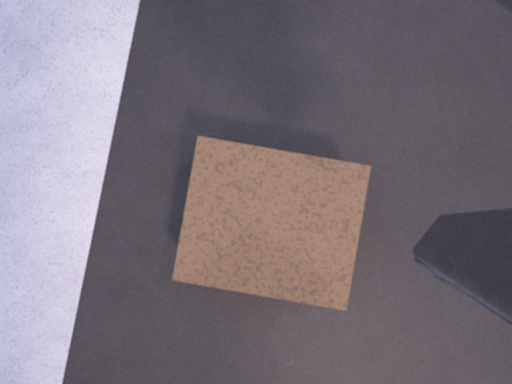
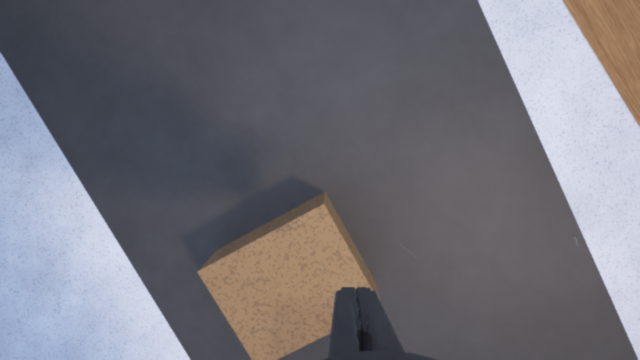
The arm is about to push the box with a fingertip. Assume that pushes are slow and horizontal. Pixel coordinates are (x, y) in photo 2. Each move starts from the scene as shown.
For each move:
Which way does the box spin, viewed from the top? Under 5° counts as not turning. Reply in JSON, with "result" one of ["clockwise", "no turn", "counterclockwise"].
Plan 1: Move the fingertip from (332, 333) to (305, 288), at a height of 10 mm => {"result": "no turn"}
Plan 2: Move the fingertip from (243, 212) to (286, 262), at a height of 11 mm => {"result": "no turn"}
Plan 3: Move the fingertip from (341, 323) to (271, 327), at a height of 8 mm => {"result": "clockwise"}
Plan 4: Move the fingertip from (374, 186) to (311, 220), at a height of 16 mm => {"result": "counterclockwise"}
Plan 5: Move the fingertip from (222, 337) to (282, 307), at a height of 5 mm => {"result": "counterclockwise"}
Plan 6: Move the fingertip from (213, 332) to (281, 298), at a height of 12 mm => {"result": "counterclockwise"}
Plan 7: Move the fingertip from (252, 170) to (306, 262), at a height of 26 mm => {"result": "clockwise"}
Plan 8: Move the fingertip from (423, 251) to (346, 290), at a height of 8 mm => {"result": "clockwise"}
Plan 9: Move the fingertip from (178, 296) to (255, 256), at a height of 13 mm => {"result": "clockwise"}
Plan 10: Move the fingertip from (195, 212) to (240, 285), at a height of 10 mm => {"result": "counterclockwise"}
